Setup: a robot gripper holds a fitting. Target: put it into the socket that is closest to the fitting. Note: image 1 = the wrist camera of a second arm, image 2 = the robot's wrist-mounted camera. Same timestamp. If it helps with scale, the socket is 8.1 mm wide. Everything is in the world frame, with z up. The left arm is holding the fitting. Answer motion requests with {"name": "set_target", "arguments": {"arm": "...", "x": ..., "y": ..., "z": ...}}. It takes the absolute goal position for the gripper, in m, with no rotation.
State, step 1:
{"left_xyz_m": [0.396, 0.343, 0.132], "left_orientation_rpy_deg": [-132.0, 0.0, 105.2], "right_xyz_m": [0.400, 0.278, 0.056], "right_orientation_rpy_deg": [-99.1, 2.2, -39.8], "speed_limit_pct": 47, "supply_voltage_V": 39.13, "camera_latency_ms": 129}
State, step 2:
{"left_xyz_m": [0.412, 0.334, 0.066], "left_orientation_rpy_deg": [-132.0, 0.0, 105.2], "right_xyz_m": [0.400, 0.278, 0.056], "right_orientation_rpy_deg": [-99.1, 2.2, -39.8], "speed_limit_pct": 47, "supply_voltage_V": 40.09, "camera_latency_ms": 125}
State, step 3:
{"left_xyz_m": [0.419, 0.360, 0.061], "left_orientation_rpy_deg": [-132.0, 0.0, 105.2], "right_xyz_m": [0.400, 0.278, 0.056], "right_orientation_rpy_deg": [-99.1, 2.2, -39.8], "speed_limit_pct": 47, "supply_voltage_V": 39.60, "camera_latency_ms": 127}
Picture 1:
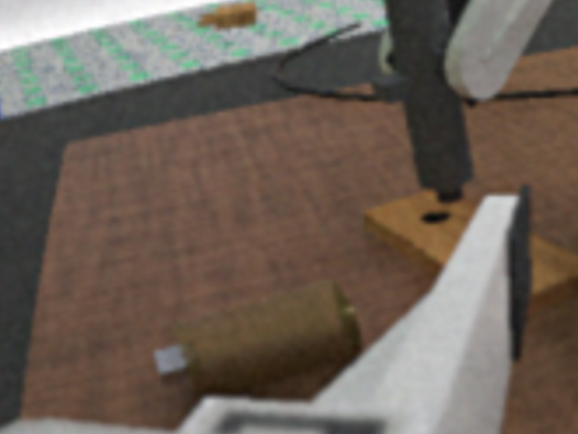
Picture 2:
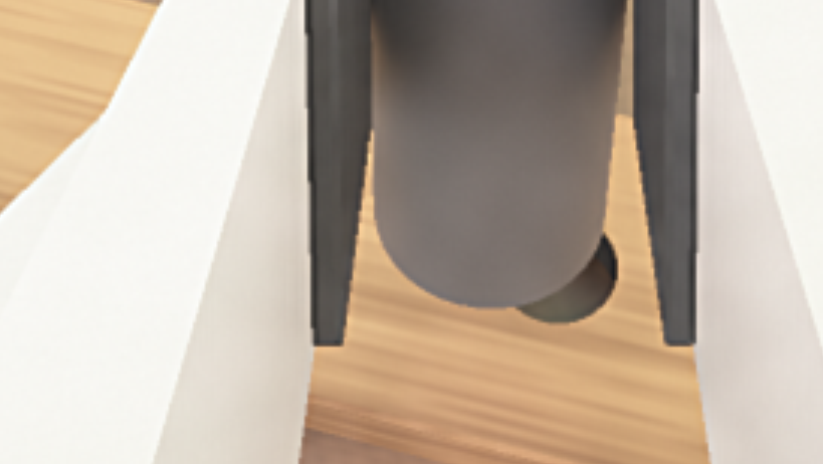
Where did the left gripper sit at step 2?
[0.412, 0.334, 0.066]

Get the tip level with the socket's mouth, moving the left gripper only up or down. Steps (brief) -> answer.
Now at [0.419, 0.360, 0.061]
Move by [0.000, 0.000, -0.006]
x: 0.419 + 0.000 = 0.419
y: 0.360 + 0.000 = 0.360
z: 0.061 - 0.006 = 0.055
Final answer: {"name": "set_target", "arguments": {"arm": "left", "x": 0.419, "y": 0.360, "z": 0.055}}

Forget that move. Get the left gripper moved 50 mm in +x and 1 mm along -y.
{"name": "set_target", "arguments": {"arm": "left", "x": 0.469, "y": 0.359, "z": 0.061}}
